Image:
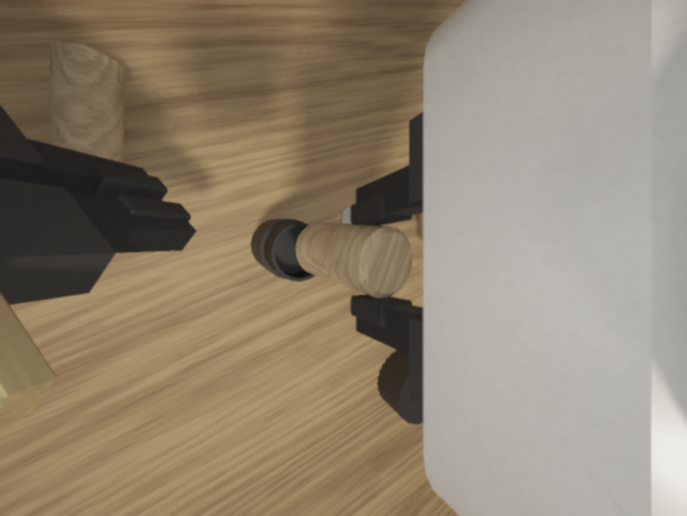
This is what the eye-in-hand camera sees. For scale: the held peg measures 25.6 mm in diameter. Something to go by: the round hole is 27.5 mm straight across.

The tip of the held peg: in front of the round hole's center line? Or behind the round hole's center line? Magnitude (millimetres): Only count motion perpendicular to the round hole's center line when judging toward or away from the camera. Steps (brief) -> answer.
Tip at (318, 248), round hole at (300, 252)
Gap along the axis ≈ 12.9 mm
Pushed straight in, it lands at (309, 245)
Its miss has a component of 6.3 px away from the viewer
Scale that way ≈ 1.8 px/mm
Offset = 6.3 / 1.8 = 3.5 mm
So: 3.5 mm behind
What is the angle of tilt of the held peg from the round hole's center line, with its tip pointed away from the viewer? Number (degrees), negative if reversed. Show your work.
If it were straight, the held peg would be seen about 22° from end-on
It's seen about 30° from end-on
Its rear end leans 30 - 22 = 8° away from the viewer, so its tip points toward the viewer
So: -8
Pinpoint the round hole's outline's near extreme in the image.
(275, 245)
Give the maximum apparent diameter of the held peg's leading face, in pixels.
44
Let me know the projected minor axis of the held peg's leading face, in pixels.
38
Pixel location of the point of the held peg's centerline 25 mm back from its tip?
(347, 254)
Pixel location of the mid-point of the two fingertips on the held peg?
(364, 259)
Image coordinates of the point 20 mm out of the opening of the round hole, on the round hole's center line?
(314, 257)
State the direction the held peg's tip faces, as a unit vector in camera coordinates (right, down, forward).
[-0.58, -0.14, 0.81]
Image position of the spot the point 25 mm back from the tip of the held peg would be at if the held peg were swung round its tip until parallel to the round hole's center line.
(340, 253)
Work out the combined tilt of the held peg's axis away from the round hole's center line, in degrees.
8
